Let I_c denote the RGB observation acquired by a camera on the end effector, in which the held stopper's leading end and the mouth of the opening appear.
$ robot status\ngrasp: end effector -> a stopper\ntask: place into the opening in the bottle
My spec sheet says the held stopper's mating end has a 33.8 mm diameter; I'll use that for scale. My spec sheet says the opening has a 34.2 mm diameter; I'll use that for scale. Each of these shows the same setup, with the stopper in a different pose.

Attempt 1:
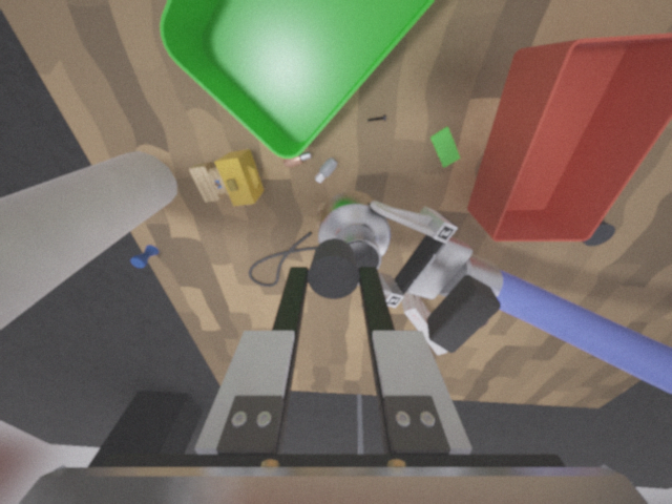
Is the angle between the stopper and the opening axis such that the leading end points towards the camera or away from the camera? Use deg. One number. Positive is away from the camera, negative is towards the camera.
0
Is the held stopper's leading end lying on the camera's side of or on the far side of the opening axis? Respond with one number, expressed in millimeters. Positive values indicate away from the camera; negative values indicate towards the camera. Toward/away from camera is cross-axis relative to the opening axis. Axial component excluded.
-7

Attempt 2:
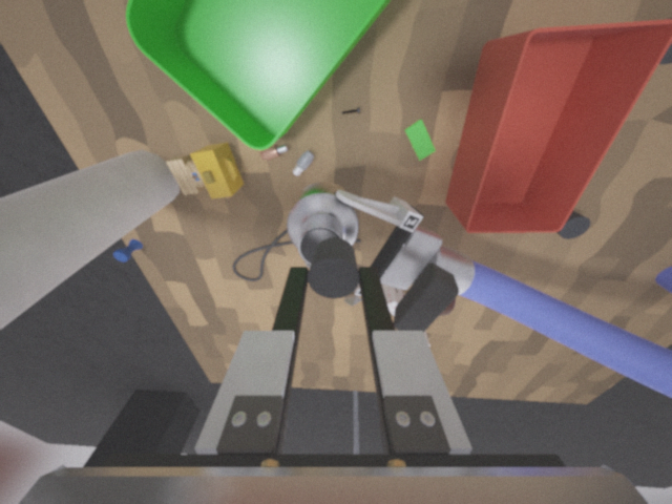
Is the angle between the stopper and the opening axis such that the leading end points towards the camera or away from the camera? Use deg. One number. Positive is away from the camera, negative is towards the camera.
-4
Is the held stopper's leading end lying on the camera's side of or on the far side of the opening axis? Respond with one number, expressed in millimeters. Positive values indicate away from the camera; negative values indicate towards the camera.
1

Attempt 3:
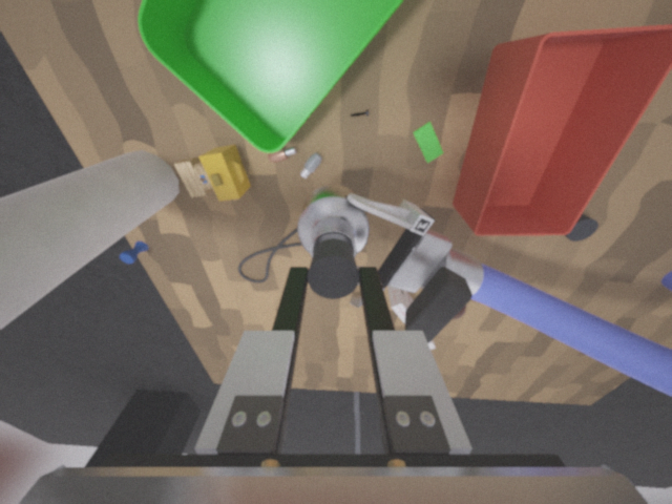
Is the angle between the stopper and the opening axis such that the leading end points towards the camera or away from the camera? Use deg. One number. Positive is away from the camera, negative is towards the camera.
0
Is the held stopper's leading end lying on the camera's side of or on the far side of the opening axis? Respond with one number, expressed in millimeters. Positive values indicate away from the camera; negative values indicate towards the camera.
0

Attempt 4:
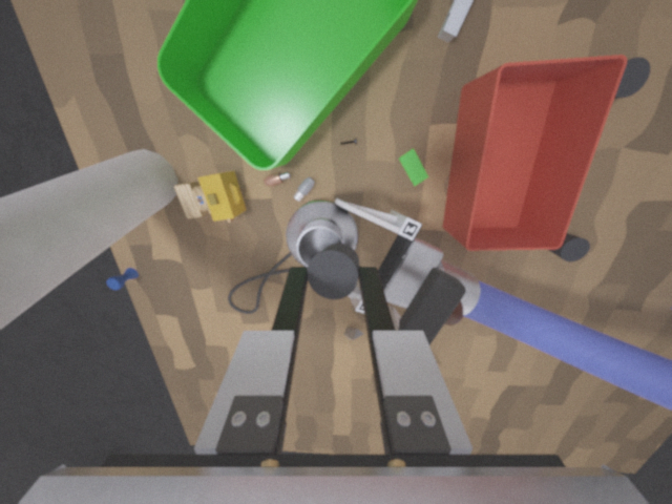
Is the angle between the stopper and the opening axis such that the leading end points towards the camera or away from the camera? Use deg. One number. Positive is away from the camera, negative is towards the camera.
0
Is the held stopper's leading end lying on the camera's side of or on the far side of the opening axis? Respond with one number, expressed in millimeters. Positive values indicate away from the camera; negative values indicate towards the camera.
9

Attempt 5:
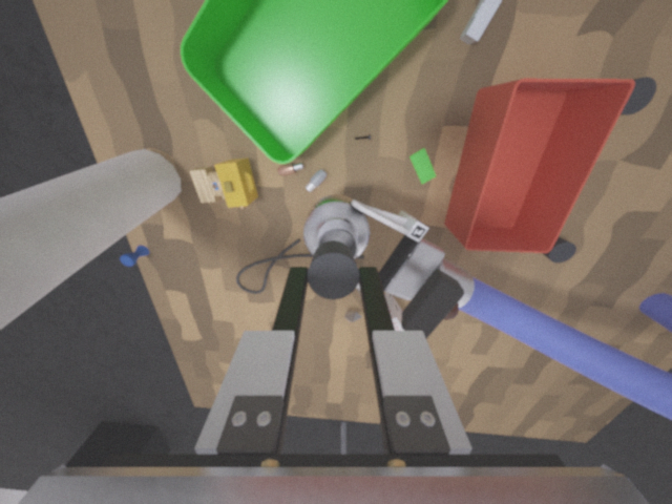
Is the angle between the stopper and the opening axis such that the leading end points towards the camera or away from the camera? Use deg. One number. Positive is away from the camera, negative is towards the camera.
0
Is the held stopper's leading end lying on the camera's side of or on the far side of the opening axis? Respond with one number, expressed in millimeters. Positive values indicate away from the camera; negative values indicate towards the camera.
0

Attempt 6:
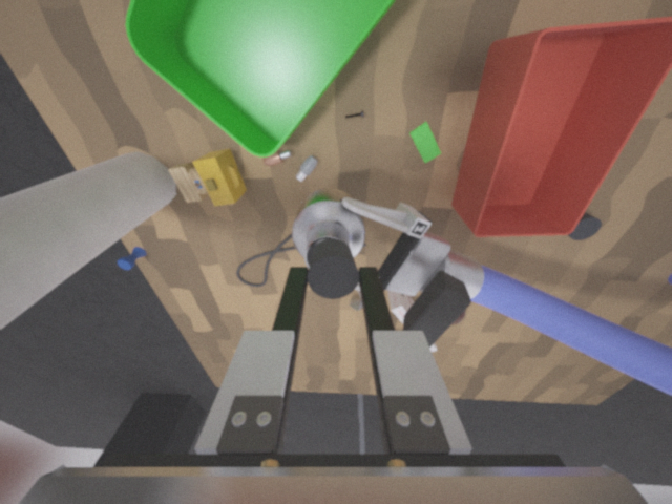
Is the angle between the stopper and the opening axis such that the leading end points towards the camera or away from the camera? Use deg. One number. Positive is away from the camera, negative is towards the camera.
0
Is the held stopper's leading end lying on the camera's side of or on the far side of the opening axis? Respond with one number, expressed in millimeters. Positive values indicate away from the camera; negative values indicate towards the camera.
-2

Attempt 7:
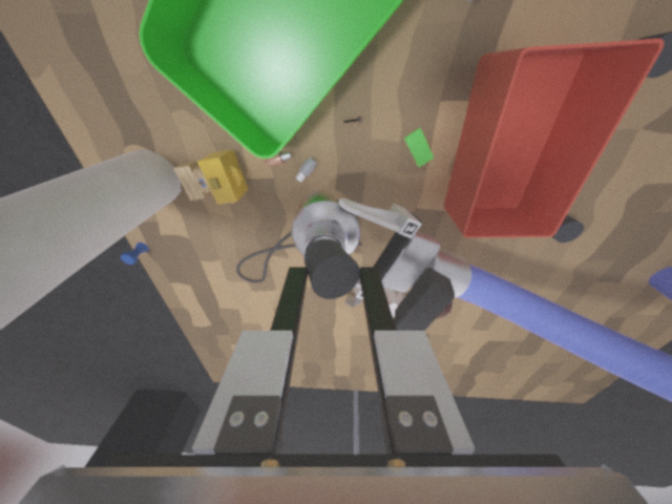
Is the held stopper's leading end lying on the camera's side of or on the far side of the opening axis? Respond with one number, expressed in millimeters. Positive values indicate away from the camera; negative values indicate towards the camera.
-7

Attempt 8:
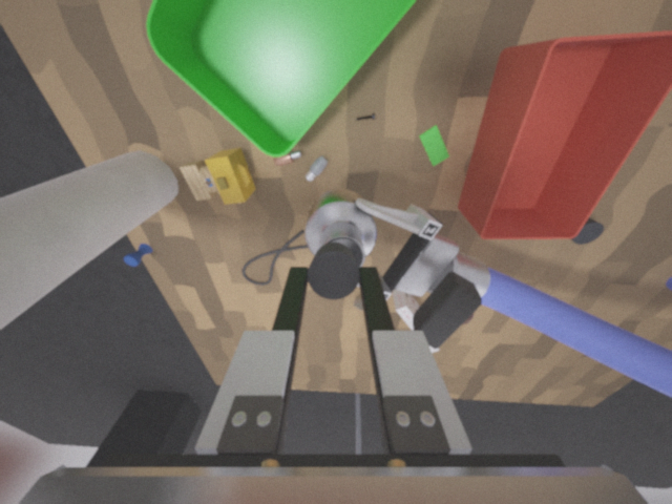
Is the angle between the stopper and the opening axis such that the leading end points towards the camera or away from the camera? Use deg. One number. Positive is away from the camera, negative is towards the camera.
12
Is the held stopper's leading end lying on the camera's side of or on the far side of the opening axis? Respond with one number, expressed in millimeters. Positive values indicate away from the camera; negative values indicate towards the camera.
0
